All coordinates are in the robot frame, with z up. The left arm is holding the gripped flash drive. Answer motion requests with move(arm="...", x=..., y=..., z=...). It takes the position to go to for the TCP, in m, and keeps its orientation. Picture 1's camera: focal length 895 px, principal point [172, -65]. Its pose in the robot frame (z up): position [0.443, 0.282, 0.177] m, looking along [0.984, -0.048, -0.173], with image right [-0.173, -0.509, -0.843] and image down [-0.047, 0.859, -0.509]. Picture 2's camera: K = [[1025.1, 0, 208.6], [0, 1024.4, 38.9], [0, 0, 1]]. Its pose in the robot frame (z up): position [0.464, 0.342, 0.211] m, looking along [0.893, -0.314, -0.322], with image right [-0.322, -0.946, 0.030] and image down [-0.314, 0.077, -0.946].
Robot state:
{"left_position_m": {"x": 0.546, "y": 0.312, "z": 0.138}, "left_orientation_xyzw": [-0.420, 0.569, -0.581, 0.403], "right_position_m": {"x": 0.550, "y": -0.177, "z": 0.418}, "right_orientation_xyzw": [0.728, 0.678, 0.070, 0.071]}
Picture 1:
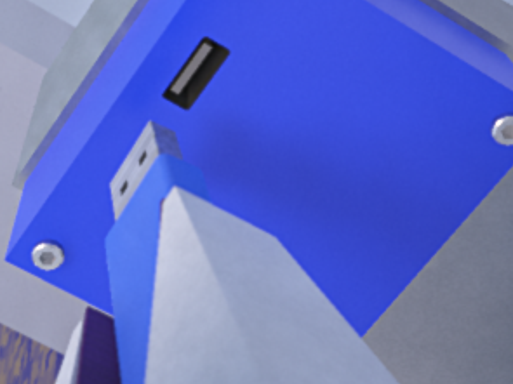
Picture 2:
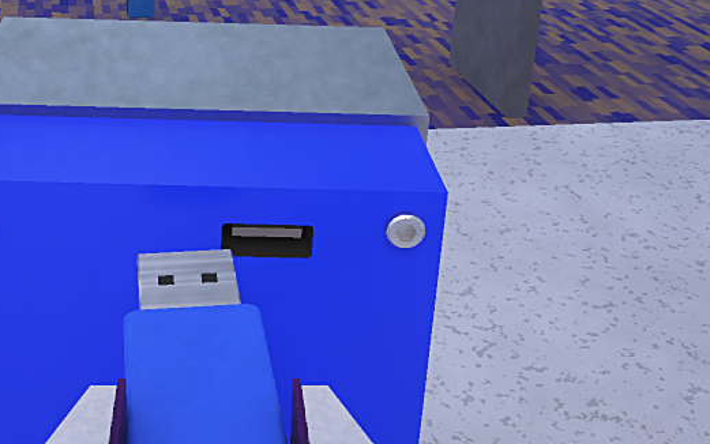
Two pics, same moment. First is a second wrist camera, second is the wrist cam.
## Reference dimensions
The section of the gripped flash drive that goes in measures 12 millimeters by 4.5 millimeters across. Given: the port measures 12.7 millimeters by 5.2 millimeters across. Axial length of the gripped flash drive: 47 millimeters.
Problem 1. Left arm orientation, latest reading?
[-0.420, 0.569, -0.581, 0.403]

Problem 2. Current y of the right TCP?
-0.177 m

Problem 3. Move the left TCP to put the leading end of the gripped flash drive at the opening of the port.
move(arm="left", x=0.553, y=0.298, z=0.136)
